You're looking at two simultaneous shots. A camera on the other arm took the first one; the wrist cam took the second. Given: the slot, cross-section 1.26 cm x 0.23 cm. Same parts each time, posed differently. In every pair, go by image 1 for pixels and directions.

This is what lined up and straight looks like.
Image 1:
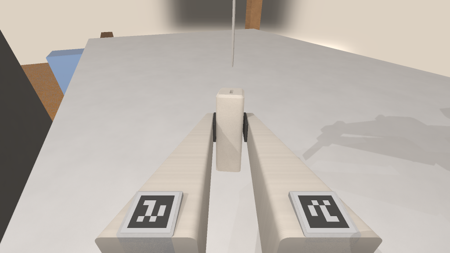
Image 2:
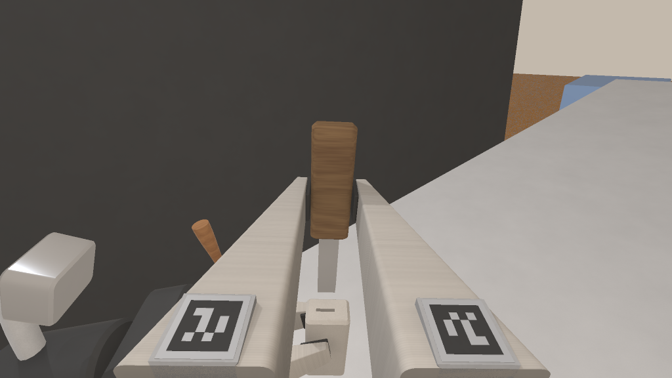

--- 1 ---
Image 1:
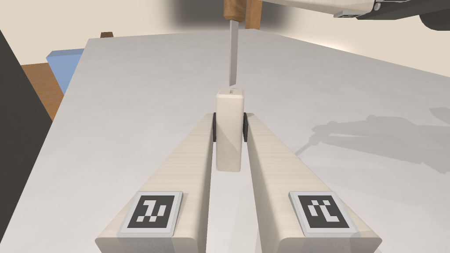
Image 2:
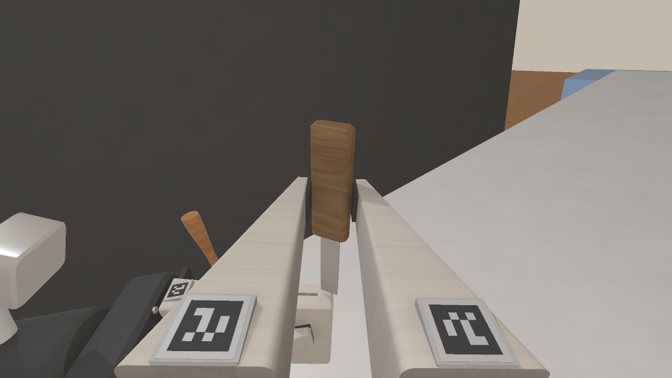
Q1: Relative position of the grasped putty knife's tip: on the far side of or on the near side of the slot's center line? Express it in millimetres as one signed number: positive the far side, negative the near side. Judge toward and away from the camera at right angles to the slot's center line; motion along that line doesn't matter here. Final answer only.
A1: +13.8
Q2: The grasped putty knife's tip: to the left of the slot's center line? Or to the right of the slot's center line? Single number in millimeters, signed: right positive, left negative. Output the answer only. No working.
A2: +0.6
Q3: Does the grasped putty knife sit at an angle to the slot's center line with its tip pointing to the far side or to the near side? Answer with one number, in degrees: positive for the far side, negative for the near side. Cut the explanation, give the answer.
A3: +1
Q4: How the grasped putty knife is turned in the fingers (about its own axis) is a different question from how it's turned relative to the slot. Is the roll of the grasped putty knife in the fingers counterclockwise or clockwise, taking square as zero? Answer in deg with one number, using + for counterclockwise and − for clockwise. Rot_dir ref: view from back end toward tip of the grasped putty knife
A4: -23
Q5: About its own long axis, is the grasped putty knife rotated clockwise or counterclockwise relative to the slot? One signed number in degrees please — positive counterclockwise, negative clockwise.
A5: -23

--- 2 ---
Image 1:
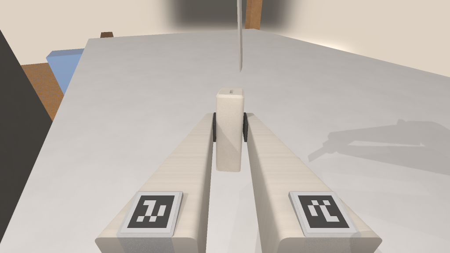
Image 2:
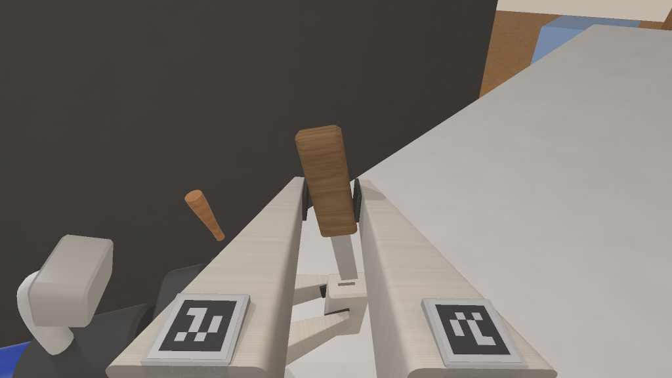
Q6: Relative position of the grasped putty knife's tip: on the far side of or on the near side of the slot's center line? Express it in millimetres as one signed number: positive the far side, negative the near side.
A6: -0.5
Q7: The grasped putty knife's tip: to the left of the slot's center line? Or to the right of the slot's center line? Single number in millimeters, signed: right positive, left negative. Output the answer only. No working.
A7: +6.3
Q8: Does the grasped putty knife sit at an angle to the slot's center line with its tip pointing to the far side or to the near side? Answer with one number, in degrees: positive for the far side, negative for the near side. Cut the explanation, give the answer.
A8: +13
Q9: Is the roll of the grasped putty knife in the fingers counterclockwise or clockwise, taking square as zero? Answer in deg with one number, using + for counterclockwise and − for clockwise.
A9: 0
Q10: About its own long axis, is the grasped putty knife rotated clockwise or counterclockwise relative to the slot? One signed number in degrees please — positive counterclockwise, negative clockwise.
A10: -6

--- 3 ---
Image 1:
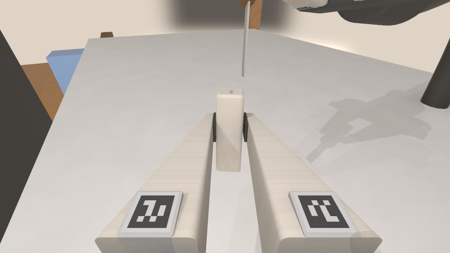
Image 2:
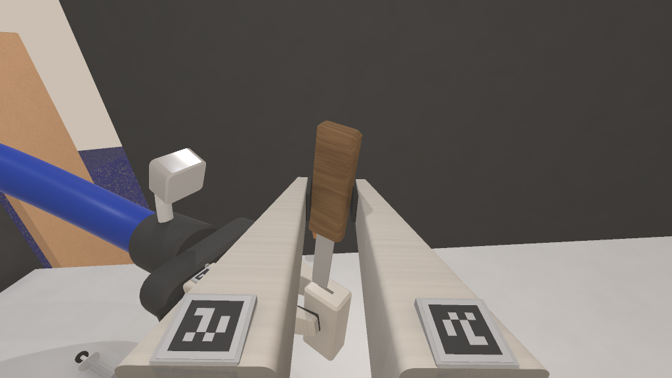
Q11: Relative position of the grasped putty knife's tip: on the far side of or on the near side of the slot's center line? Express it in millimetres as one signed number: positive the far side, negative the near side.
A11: -0.5
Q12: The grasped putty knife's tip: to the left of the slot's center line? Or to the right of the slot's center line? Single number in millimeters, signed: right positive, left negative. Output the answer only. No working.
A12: +8.0
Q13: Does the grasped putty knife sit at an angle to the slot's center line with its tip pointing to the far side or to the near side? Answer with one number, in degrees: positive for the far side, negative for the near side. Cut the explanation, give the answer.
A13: -3
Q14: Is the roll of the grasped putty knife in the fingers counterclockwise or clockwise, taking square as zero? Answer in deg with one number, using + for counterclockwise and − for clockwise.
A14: -29
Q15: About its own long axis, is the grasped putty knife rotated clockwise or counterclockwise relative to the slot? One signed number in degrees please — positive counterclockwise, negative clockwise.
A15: +7
